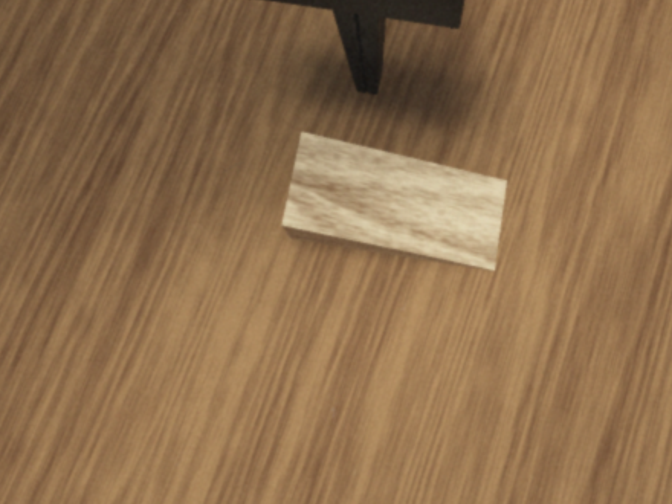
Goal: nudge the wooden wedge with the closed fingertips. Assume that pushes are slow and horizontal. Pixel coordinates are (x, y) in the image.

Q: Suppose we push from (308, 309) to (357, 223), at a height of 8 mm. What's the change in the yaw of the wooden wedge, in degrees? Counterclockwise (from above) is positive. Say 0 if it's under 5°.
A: 0
